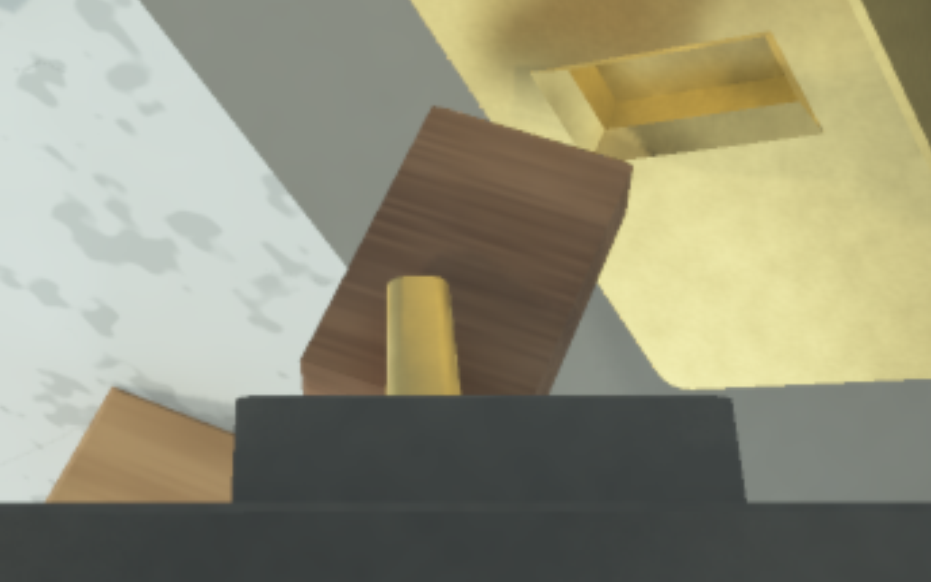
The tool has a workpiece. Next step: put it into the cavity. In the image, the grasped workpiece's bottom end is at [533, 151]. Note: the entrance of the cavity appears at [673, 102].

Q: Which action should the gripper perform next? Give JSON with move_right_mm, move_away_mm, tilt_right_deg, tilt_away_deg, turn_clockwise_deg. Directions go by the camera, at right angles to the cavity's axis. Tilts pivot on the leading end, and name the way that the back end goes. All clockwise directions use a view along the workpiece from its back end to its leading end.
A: {"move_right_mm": 8.9, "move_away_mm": -7.9, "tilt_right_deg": 0, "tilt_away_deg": 0, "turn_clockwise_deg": -32}
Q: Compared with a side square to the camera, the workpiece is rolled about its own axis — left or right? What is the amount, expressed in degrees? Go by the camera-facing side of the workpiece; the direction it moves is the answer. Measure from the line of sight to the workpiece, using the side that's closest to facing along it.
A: Left, 13.6 degrees
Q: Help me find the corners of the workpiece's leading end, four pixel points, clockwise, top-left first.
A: [447, 108], [624, 161], [620, 194], [446, 142]
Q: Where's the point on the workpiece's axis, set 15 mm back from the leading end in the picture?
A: [470, 284]
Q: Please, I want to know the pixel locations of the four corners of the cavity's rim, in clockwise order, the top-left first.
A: [560, 86], [757, 54], [792, 118], [597, 146]
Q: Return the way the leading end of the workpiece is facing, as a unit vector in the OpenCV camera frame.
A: [0.36, -0.78, 0.51]
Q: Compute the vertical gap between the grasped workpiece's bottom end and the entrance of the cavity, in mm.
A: 4.1 mm
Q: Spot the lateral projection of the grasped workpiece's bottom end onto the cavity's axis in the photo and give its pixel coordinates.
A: [658, 138]
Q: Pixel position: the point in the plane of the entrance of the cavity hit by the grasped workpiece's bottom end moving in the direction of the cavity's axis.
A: [550, 116]
